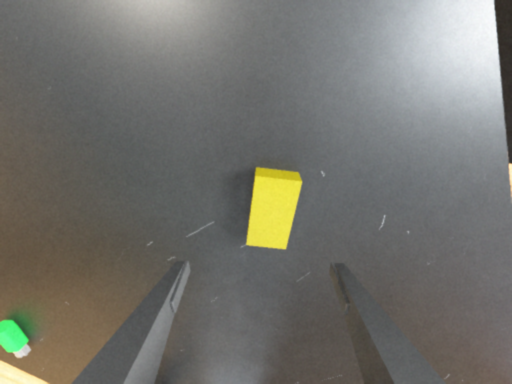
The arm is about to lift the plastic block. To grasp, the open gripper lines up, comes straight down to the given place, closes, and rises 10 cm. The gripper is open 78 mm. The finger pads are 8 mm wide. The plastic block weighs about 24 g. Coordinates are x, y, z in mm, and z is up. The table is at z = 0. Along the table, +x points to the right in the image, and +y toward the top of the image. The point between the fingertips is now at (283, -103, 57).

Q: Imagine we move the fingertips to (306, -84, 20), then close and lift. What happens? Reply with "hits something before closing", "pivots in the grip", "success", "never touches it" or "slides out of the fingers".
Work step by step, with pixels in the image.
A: Open fingertips: (235, 203) and (353, 203)
Their height above the table: 20 mm
Way in: clear.
Between the pads: nothing. They close 4 mm short of it.
Answer: never touches it

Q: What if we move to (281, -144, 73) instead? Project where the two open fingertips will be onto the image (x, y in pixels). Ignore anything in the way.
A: (188, 338) and (323, 340)

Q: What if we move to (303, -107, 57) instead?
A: (226, 271) and (364, 272)
